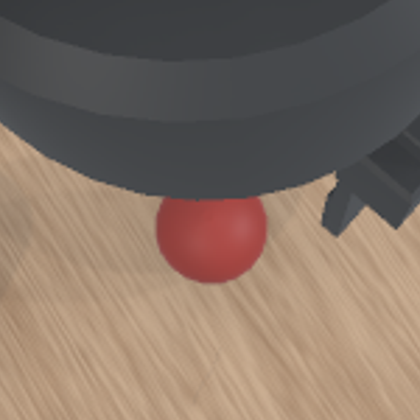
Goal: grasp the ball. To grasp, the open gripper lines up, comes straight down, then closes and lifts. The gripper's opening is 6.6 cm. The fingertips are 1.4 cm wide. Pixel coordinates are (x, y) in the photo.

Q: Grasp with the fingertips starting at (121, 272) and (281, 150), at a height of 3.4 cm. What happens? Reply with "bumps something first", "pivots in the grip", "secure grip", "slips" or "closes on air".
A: slips
